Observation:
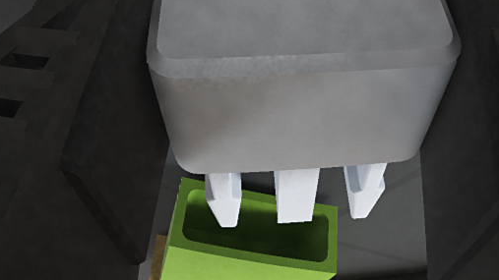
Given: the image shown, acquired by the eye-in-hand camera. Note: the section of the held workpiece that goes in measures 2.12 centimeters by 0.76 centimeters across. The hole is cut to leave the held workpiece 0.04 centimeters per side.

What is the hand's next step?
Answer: Tilt the held workpiece's back end 14° right, pivoting on its tip. Turn it 9° clockwise, as seen from its back end. Move the held workpiece 1.9 mm left. Then slide it straight in.

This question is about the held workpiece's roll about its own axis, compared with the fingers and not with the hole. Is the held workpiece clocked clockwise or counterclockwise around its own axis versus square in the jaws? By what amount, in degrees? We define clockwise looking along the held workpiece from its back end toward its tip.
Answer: counterclockwise, 9°
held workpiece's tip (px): (292, 197)
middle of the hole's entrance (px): (258, 226)
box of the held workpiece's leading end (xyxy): [219, 166, 367, 227]
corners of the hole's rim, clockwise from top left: (189, 187), (328, 213), (327, 263), (180, 238)
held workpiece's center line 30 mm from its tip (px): (302, 50)
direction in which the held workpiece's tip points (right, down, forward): [-0.07, 0.68, 0.73]
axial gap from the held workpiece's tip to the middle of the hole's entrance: 11.4 mm
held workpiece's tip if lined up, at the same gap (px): (277, 197)
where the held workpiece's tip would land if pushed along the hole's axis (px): (271, 226)
